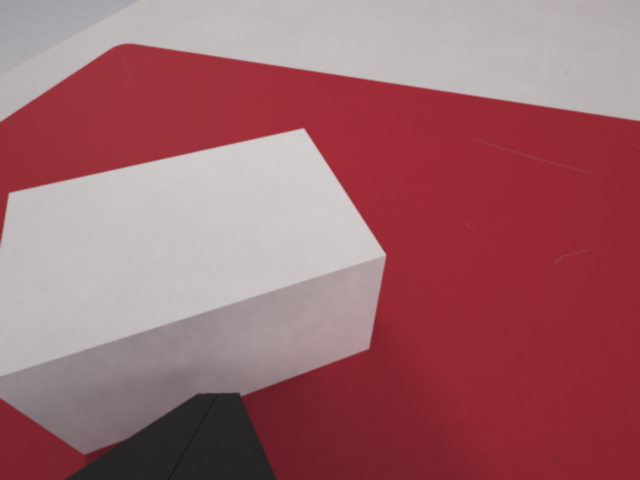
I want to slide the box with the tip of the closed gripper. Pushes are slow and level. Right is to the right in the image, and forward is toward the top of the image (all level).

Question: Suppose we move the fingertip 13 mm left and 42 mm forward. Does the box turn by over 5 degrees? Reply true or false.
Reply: false
